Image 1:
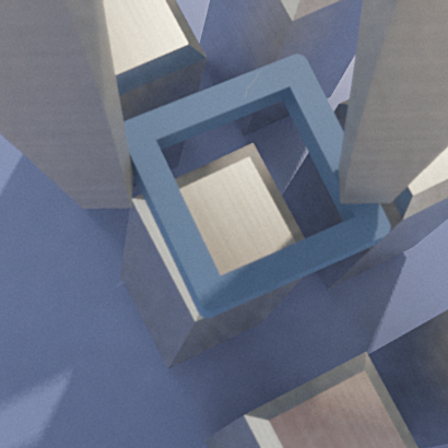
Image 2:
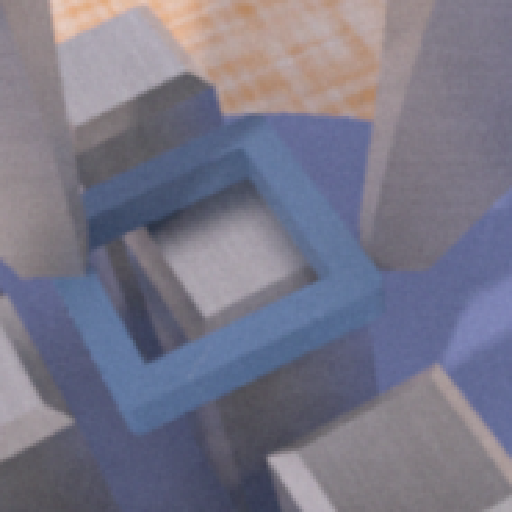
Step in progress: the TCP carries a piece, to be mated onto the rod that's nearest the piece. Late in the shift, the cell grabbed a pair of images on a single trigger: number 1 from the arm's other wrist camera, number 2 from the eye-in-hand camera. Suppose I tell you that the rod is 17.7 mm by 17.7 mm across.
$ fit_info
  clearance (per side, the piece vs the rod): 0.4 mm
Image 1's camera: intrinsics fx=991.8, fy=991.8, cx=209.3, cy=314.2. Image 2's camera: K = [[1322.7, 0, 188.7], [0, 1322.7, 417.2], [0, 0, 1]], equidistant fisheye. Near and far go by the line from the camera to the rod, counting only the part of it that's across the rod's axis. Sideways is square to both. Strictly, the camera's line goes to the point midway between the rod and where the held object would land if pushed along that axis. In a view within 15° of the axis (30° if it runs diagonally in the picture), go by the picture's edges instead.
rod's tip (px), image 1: (227, 225)
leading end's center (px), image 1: (250, 190)
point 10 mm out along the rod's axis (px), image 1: (239, 201)
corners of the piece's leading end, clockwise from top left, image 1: (115, 138), (295, 66), (383, 241), (201, 322)
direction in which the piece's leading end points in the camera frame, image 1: [-0.12, 0.20, 0.97]
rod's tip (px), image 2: (235, 237)
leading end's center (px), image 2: (204, 278)
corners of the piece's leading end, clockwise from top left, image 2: (35, 248), (264, 139), (391, 313), (135, 440)
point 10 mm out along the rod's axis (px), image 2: (218, 168)
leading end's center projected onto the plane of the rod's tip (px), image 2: (205, 279)
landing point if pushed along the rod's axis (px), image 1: (250, 190)

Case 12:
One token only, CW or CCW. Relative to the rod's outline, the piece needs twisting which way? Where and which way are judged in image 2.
CCW

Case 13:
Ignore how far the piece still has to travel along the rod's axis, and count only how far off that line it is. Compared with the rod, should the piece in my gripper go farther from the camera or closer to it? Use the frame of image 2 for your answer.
It should go farther from the camera.

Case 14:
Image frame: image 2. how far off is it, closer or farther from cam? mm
closer, 4.1 mm

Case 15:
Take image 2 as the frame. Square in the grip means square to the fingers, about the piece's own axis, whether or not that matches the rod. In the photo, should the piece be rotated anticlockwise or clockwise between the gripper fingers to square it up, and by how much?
It should be rotated 25° clockwise between the fingers.
